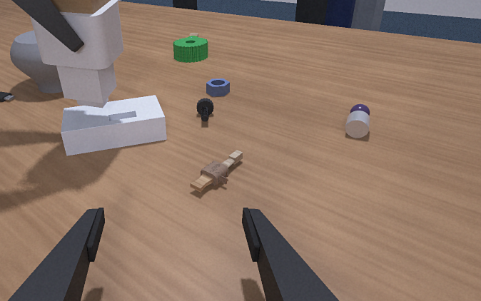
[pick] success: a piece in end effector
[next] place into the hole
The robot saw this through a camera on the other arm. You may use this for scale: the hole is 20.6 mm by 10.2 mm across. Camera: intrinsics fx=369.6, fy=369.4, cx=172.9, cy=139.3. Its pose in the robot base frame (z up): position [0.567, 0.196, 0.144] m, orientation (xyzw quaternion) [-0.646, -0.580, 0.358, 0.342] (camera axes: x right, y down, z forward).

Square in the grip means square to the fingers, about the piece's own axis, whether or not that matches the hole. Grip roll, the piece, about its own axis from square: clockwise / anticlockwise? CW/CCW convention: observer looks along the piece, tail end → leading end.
Clockwise
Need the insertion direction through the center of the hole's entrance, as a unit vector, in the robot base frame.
[0.00, 0.00, -1.00]
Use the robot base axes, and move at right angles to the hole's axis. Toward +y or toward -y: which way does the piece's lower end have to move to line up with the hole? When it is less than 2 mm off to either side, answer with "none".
+y
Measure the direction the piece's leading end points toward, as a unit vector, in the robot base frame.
[-0.13, -0.02, -0.99]
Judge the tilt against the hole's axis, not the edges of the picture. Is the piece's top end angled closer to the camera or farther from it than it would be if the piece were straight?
It's angled closer to the camera.
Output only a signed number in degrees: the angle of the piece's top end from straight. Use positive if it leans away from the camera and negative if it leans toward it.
-7
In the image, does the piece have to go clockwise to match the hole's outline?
No.
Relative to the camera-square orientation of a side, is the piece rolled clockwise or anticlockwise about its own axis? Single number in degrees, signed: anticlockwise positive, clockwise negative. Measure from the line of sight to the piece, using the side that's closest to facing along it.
-31
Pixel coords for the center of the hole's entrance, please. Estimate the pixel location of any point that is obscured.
[122, 115]
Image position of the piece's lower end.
[93, 103]
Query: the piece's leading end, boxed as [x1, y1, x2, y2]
[78, 98, 107, 108]
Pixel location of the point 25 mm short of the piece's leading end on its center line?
[87, 72]
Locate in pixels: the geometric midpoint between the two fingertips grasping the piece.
[81, 46]
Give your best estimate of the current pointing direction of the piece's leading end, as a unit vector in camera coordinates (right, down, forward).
[0.03, 0.79, 0.61]
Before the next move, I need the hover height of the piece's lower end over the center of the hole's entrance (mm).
12.9
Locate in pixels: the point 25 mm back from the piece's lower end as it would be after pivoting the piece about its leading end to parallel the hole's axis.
[86, 70]
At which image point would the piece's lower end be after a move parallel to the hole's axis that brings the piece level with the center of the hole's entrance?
[96, 118]
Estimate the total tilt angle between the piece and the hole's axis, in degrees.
7
